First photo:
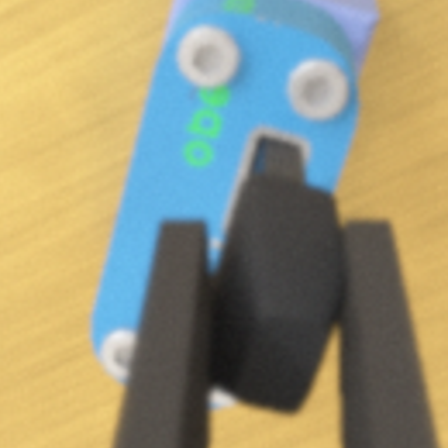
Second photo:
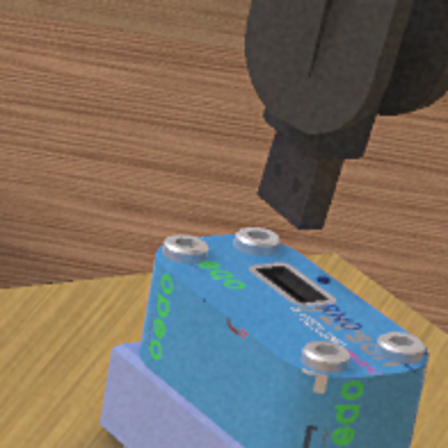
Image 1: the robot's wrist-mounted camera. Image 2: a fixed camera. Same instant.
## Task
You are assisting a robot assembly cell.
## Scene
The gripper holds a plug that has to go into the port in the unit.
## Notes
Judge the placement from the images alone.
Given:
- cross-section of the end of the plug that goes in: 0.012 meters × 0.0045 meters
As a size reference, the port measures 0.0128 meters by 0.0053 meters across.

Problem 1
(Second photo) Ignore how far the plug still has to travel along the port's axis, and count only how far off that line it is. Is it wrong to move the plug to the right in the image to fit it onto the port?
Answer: No
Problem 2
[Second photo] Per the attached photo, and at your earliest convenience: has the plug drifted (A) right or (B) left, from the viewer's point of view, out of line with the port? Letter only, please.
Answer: B
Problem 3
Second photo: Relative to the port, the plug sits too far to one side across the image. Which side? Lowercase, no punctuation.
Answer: left
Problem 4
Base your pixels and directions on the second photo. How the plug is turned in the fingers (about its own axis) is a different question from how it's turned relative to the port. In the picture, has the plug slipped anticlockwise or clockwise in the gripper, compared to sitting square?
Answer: clockwise
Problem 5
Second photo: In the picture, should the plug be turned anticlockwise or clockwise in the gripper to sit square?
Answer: anticlockwise
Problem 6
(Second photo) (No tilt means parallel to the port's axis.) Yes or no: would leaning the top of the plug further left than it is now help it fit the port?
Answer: yes
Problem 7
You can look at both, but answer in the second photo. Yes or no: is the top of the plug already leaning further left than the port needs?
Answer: no
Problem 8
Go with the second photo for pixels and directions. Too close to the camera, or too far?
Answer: Too far.
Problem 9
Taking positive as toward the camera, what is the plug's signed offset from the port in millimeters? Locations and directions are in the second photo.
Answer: -2.5 mm
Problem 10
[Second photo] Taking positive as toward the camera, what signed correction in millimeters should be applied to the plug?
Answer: +2.5 mm
